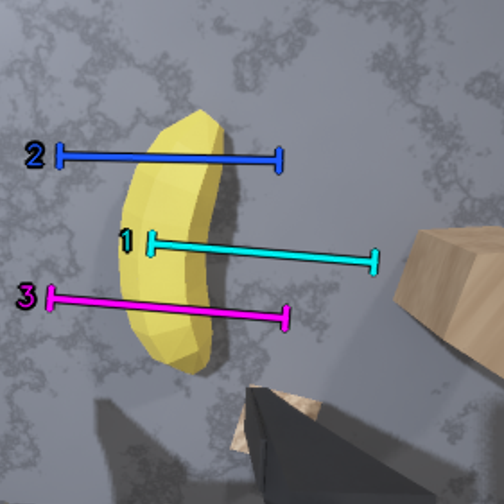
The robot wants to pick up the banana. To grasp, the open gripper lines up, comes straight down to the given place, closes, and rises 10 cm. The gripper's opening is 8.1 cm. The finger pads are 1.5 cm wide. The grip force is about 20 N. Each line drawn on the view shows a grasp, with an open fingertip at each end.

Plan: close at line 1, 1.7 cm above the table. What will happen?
A finger hits the banana on the way in.
